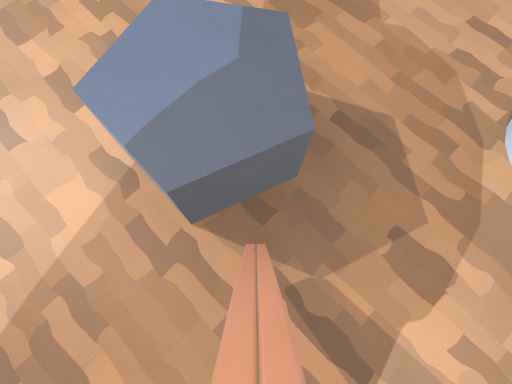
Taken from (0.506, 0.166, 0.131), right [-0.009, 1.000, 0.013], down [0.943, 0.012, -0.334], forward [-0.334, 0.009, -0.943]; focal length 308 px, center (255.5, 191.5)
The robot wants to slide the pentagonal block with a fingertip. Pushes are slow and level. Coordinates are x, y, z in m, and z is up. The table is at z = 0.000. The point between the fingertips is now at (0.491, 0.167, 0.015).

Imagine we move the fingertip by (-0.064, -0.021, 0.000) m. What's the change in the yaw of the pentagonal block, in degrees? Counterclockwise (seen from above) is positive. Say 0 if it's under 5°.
0

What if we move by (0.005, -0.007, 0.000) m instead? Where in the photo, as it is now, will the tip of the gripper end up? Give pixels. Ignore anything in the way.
(236, 269)
